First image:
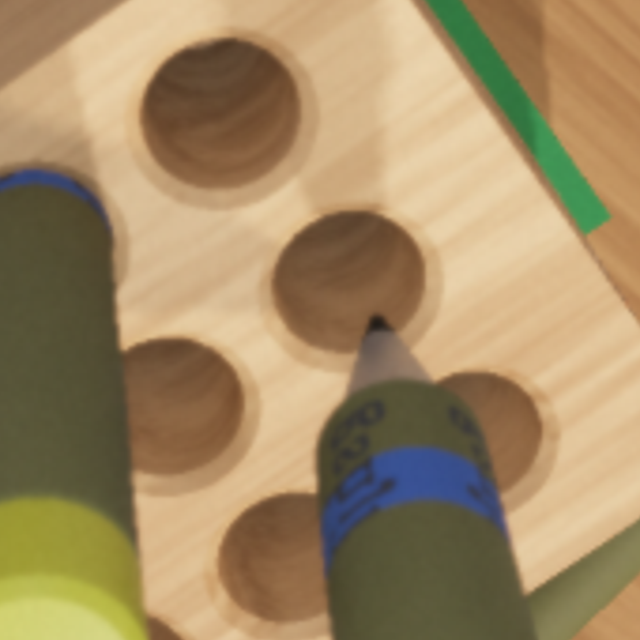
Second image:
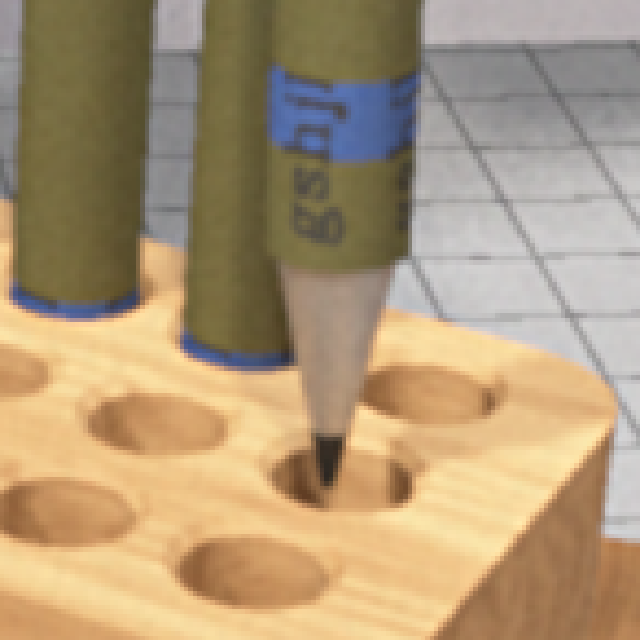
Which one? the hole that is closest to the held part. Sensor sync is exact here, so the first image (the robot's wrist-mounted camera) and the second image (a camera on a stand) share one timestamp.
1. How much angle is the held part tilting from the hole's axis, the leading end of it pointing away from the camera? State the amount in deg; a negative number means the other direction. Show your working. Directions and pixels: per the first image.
If it were straight, the held part would be seen about 27° from end-on
It's seen about 26° from end-on
Its back end leans 27 - 26 = 1° closer to the camera, so its leading end points farther from the camera
Final answer: 1
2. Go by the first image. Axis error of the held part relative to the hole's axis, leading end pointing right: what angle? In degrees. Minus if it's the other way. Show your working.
Leading end at (376, 321)
50 mm back along its center line: (429, 622)
If it were straight, that would be at (487, 622)
The difference has a component of 53.9 px left
At about 13.93 px/mm, that's 53.9 / 13.93 = 3.9 mm
Its back end leans asin(3.9 / 50) = 4° that way, so its leading end points right
Final answer: 4
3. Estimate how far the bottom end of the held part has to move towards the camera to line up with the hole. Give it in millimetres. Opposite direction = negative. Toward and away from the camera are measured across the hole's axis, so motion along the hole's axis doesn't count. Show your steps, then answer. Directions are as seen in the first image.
The first image: leading end at (376, 321), hole at (351, 288)
The second image: leading end at (327, 485), hole at (343, 469)
Let g be the gap along the axis, d the offset away from the first image's camera, and s the offset to the right in the first image
s ≈ 1.2 mm
In the first image it looks 3.7 mm out along the axis: 0.44 g + 0.9 d - 0.01 s = 3.7
In the second image it looks -1.7 mm out along the axis: 0.87 g - 0.39 d - 0.3 s = -1.7
Solving: g = 0.3 mm, d = 4.0 mm
Final answer: 4.0
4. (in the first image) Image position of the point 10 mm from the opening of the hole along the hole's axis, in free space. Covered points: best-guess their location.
(367, 335)
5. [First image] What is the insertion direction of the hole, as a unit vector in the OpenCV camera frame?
[-0.14, -0.31, 0.94]
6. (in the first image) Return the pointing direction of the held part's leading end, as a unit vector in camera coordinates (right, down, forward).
[-0.05, -0.31, 0.95]
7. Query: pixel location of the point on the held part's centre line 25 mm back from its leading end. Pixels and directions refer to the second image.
(337, 254)
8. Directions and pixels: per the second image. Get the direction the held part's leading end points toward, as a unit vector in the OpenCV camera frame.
[-0.02, 0.91, 0.40]
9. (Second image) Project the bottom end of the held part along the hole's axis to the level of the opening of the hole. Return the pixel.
(327, 487)
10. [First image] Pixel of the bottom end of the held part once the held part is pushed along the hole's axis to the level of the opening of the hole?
(376, 320)
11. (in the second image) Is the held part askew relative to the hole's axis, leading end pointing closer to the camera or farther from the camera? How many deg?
4° closer
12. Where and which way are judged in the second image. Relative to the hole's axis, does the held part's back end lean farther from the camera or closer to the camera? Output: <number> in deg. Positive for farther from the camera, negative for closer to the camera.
4
